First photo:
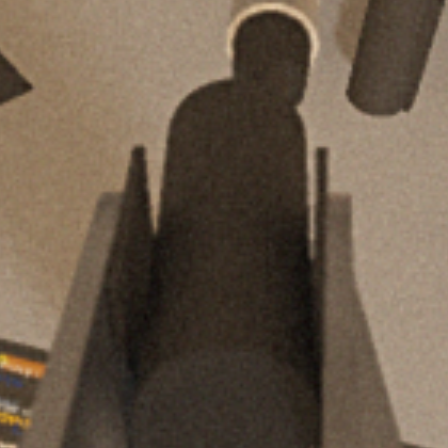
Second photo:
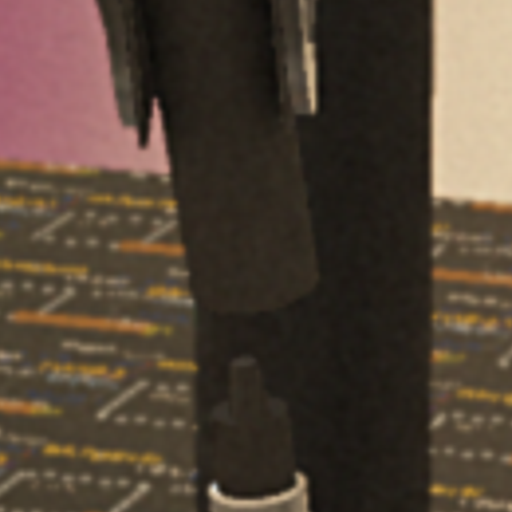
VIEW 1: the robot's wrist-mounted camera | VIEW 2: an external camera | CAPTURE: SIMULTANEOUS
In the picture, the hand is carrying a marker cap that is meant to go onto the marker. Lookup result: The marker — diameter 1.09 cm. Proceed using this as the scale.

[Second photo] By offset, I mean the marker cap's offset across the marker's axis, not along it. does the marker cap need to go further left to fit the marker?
yes
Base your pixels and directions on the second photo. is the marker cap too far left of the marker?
no
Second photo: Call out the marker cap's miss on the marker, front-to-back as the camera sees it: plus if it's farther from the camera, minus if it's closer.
-5 mm
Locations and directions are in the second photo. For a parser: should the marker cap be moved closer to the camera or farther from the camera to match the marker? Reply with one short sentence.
It should be moved farther from the camera.
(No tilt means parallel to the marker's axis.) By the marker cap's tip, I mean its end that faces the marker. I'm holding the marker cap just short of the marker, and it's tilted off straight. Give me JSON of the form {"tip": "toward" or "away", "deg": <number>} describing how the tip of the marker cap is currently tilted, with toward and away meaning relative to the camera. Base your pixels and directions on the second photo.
{"tip": "away", "deg": 5}
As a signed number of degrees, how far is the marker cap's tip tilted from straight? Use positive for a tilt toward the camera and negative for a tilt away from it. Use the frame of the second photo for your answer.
-5°
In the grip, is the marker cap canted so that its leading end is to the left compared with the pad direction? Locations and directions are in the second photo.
no
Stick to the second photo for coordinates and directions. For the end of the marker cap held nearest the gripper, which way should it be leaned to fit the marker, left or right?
right
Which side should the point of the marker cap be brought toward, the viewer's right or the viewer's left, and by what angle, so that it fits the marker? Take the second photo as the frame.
The viewer's left, 3°
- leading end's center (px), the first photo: (237, 138)
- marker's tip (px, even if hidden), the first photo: (266, 114)
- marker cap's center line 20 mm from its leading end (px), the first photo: (233, 233)
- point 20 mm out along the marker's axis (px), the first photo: (258, 211)
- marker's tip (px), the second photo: (243, 361)
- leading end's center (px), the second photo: (254, 285)
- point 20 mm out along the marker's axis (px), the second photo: (227, 213)
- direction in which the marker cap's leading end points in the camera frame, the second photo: [0.13, 0.81, 0.57]
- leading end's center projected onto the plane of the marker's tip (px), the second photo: (264, 373)
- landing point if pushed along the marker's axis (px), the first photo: (243, 84)
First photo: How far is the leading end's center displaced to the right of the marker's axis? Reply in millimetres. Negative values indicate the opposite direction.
-3
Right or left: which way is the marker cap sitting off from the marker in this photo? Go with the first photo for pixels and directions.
left
